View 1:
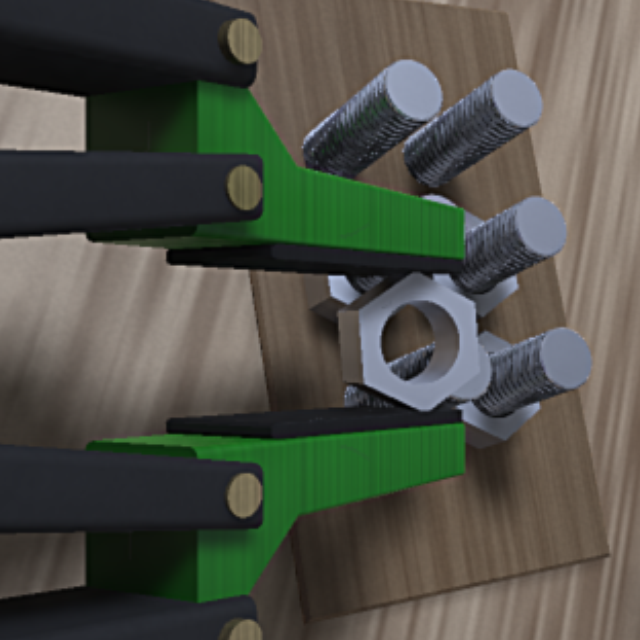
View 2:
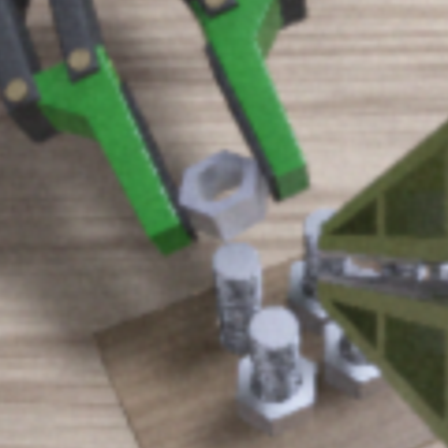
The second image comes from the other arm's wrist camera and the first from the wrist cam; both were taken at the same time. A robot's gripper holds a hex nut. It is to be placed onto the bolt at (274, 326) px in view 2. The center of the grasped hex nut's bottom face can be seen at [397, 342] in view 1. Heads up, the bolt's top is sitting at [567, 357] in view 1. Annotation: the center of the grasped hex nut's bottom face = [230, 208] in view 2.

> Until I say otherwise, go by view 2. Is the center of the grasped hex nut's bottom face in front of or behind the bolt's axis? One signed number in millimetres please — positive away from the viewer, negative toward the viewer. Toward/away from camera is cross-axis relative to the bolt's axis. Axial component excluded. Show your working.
View 2: leading end at [230, 208], bolt at [274, 326]
View 1: leading end at [397, 342], bolt at [567, 357]
Let g be the gap along the axis, d the offset away from view 2's camera, and s the offset to the right in view 2
s ≈ -7.4 mm
In view 2 it looks 24.9 mm out along the axis: 0.56 g + 0.83 d + 0.03 s = 24.9
In view 1 it looks -20.7 mm out along the axis: 0.61 g - 0.65 d + 0.45 s = -20.7
Solving: g = 2.2 mm, d = 28.8 mm
Answer: 28.8
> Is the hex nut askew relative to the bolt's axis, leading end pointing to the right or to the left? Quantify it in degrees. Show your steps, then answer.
Leading end at [230, 208]
10 mm back along its center line: [216, 176]
If it were straight, that would be at [228, 176]
The difference has a component of 12.5 px to the left
At about 4.93 px/mm, that's 12.5 / 4.93 = 2.5 mm
Its rear end leans asin(2.5 / 10) = 14° that way, so its leading end points to the right
Answer: 14° right
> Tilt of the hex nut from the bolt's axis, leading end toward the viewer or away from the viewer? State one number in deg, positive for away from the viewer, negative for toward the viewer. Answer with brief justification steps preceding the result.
Leading end at [230, 208]
10 mm back along its center line: [216, 176]
If it were straight, that would be at [228, 176]
The difference has a component of 1.8 px away from the viewer
At about 3.68 px/mm, that's 1.8 / 3.68 = 0.5 mm
Its rear end leans asin(0.5 / 10) = 3° that way, so its leading end points toward the viewer
Answer: -3
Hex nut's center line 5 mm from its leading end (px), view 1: [410, 342]
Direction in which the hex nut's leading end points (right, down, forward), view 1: [-0.53, 0.00, 0.85]
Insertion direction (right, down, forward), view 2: [-0.03, 0.63, 0.77]
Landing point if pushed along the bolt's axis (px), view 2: [231, 215]
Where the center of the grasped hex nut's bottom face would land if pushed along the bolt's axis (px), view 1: [389, 345]
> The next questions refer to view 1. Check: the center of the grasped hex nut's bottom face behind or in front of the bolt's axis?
In front
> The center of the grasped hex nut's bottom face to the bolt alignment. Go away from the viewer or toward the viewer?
Away
